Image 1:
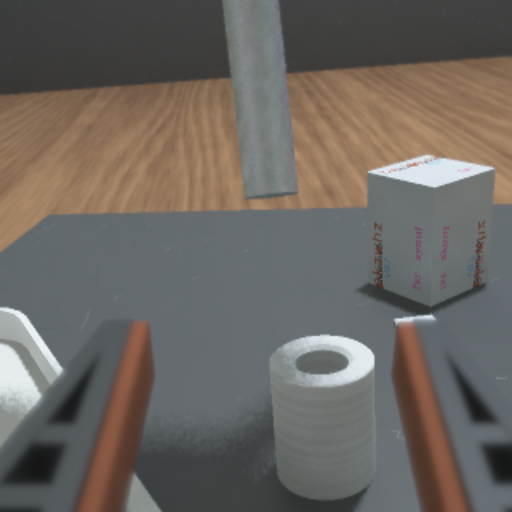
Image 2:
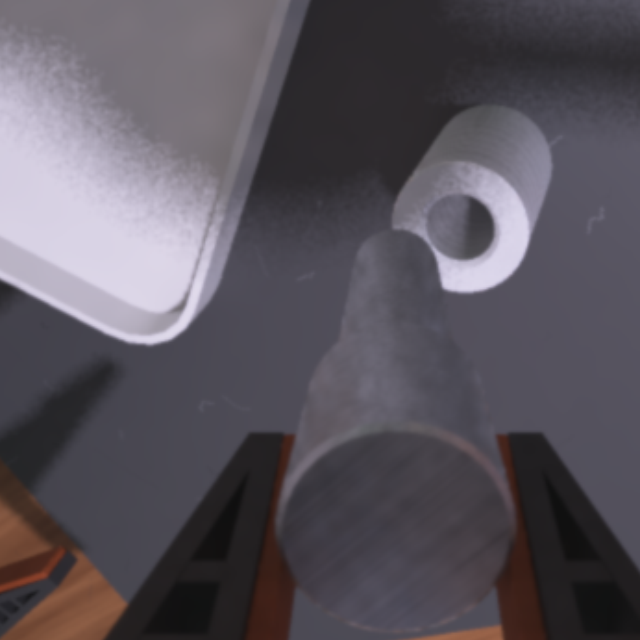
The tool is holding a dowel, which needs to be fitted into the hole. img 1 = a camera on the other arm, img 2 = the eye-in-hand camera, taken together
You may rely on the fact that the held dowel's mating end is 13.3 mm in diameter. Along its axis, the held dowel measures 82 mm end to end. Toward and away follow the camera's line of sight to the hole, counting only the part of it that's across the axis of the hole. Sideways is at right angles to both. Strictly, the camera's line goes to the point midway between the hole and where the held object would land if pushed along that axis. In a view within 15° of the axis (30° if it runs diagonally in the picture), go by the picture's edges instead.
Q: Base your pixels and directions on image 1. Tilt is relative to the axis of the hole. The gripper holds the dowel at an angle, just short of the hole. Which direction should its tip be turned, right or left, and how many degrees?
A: Left, 3 degrees
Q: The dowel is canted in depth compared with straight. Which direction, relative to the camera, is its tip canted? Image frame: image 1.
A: Toward the camera
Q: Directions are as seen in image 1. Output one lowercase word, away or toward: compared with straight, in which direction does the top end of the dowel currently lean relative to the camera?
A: away
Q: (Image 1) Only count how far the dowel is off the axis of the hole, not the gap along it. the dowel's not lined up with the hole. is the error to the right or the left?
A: to the left
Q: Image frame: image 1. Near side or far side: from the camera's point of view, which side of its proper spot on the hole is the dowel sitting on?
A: Far side
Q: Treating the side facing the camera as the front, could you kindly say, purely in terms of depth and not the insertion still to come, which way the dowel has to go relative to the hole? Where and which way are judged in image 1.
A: Toward the front
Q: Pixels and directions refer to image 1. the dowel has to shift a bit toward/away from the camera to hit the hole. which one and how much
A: toward, 5.9 mm
